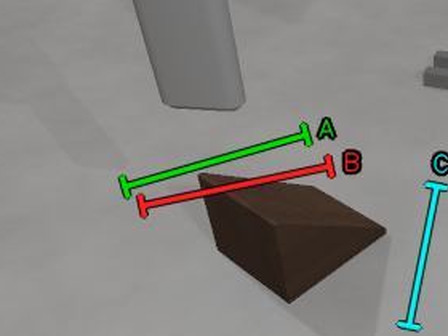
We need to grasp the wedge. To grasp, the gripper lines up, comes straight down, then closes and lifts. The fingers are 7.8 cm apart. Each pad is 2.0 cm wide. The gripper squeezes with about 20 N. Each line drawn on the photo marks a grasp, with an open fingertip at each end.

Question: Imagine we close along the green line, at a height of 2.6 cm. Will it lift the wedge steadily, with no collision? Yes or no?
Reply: No
